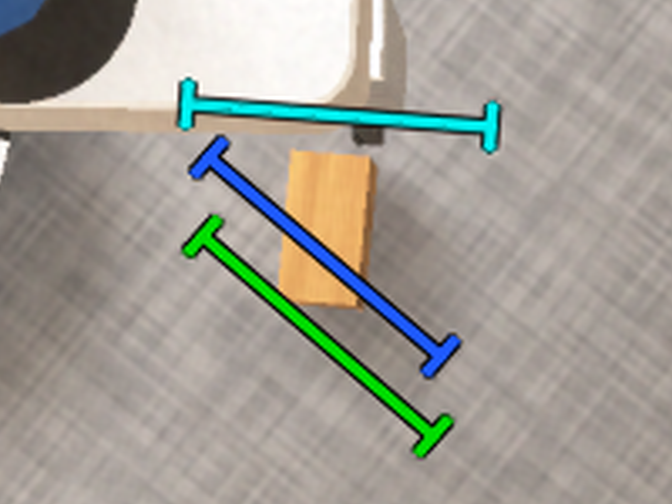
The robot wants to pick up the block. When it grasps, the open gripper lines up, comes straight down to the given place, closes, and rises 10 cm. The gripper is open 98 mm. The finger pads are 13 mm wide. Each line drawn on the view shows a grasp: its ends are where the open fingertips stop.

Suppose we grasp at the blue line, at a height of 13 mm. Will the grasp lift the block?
Yes
